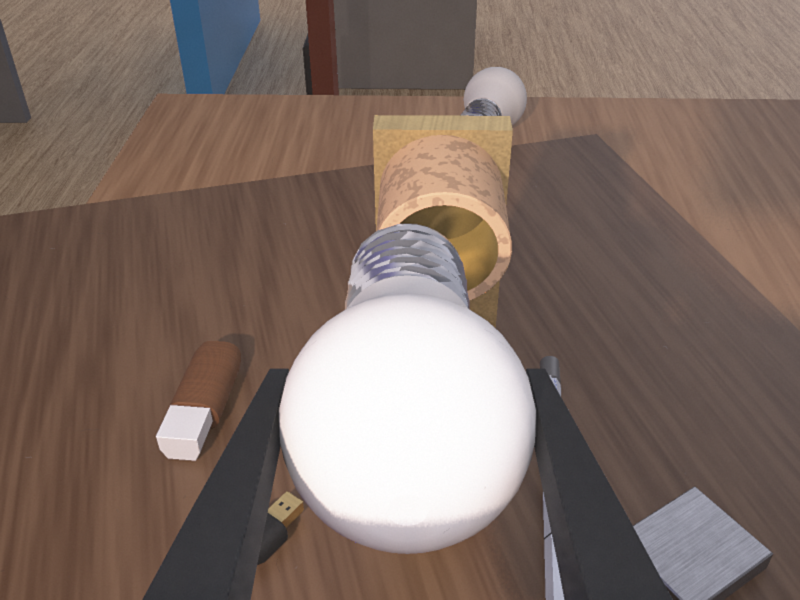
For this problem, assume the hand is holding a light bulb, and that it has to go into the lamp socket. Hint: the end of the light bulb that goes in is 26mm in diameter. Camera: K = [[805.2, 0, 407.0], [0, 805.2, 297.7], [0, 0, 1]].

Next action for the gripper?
Swing the light bulb's back end 9 degrees away from the viewer, pivoting on its leading end. Shift the light bulb 8.4 mm to the right and 6.6 mm away from the viewer. Then guide it straight in.
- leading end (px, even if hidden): (407, 273)
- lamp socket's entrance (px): (443, 252)
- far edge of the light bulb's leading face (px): (408, 318)
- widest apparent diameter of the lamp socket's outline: 110 px
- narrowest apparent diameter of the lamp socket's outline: 90 px
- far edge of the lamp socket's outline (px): (442, 296)
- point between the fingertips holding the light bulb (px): (407, 380)
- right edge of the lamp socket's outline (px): (498, 252)
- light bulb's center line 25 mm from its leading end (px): (407, 331)
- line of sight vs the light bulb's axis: 27 degrees
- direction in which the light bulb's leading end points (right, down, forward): [0.00, -0.48, 0.88]

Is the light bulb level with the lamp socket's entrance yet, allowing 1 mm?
no
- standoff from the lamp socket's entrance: 17.9 mm
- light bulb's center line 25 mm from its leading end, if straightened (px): (405, 347)
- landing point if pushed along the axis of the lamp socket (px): (408, 230)
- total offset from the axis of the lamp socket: 10.7 mm
